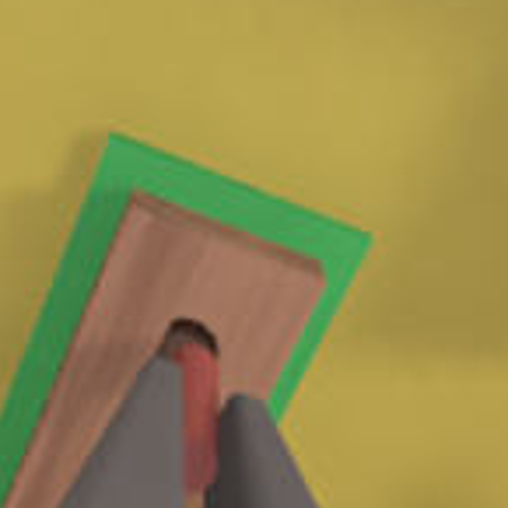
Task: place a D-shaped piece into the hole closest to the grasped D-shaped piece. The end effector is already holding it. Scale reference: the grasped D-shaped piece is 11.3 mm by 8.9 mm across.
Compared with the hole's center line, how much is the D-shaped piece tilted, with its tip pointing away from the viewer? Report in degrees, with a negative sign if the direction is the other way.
-2
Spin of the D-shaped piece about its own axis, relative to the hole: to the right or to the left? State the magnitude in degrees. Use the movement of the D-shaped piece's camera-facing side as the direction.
right, 3 deg
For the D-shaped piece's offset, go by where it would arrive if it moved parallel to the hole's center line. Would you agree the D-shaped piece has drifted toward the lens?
No
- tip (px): (188, 372)
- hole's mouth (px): (182, 351)
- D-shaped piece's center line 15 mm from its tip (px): (184, 417)
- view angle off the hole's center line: 27 deg
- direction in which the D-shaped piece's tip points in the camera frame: [0.03, -0.40, 0.92]
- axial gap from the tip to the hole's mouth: 4 mm
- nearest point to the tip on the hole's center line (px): (181, 360)
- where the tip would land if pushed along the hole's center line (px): (188, 362)
